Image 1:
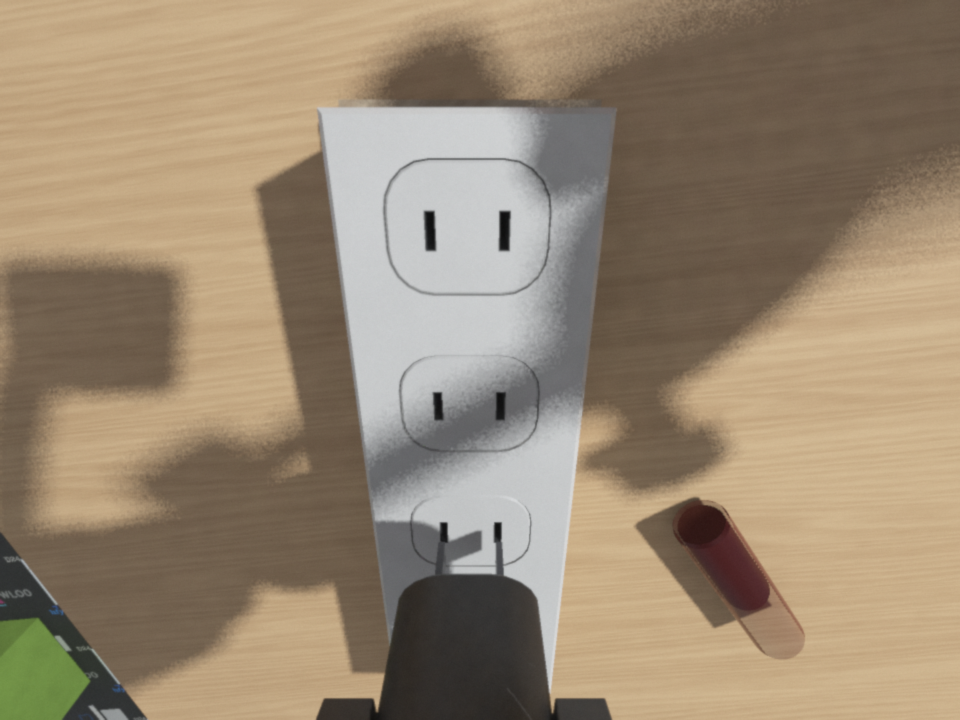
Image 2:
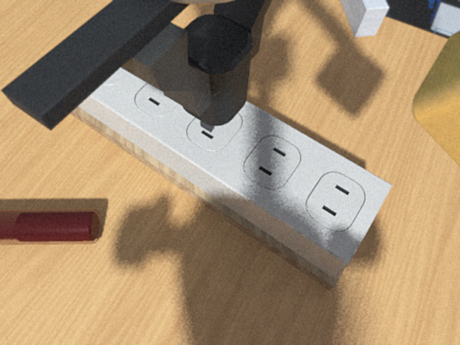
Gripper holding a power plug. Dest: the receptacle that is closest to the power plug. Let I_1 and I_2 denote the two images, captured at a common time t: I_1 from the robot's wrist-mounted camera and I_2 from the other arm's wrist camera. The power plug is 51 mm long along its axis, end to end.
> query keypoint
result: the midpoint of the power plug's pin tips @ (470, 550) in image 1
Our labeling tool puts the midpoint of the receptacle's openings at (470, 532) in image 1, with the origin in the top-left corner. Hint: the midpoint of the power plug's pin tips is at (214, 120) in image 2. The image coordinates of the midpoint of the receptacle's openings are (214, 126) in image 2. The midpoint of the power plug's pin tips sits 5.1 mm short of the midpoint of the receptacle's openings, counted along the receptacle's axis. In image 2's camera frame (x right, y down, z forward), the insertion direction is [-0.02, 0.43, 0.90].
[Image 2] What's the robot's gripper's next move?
It's lined up and straight, so guide it straight in.
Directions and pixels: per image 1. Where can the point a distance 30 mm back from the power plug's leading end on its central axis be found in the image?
(466, 699)
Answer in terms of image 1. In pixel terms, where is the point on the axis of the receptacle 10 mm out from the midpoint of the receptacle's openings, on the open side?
(470, 568)
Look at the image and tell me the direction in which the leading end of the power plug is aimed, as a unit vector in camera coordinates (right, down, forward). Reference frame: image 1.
[0.00, -0.42, 0.91]
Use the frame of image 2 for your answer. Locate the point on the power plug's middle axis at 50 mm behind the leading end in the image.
(212, 42)
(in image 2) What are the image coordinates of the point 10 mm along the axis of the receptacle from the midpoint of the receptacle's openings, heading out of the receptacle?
(214, 114)
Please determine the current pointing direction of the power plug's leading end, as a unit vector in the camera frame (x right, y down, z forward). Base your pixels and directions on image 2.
[-0.02, 0.44, 0.90]
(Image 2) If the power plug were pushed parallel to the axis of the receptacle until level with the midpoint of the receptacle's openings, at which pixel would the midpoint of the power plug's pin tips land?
(214, 125)
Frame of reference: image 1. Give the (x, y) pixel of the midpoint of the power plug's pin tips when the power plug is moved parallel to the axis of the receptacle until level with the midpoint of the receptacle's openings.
(470, 533)
